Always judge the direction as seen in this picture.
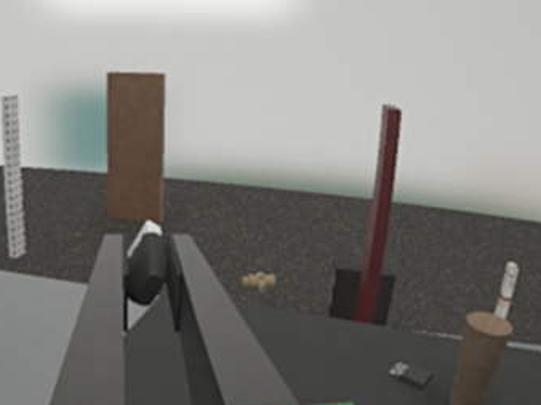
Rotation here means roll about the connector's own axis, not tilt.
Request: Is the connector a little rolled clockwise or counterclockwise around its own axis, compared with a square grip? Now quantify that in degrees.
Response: 30° clockwise
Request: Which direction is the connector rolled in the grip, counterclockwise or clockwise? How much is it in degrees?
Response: 30° clockwise
